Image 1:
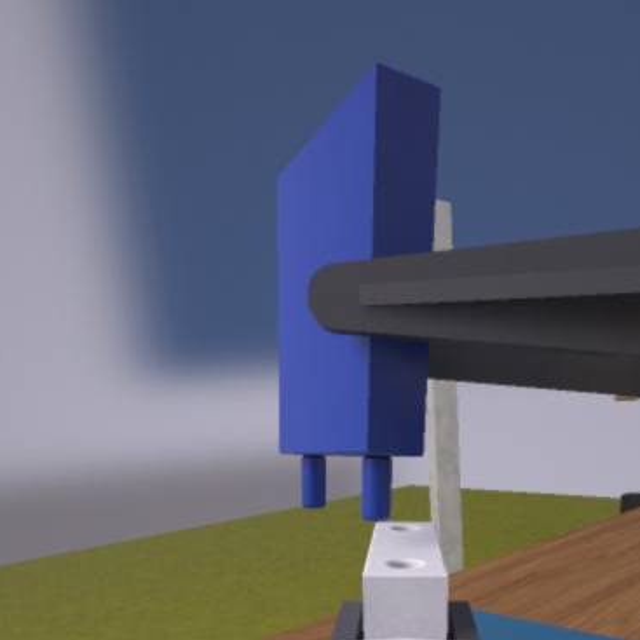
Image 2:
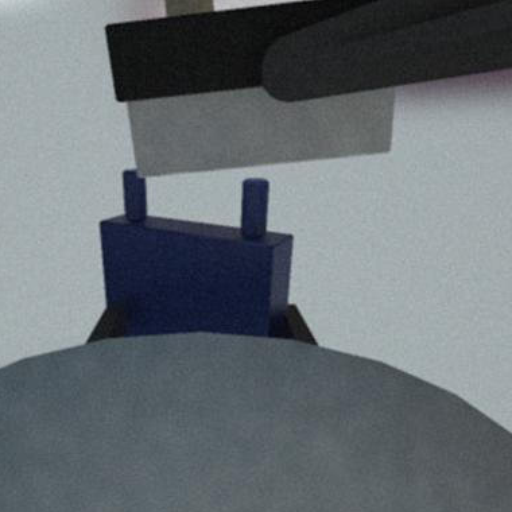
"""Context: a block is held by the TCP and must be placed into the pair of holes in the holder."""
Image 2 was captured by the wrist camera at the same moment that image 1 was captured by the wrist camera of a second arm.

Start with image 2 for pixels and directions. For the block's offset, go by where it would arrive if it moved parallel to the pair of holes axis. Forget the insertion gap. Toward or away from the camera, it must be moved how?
Toward the camera
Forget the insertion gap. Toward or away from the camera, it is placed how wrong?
Too far away from the camera
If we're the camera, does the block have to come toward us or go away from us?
toward us
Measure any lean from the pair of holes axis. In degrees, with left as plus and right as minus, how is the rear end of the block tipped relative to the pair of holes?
+5°
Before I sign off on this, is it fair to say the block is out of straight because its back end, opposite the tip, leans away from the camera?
No
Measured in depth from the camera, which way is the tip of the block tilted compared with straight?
Away from the camera
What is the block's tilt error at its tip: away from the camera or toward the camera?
The tip is off by 2° away from the camera.
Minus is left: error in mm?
-13.9 mm
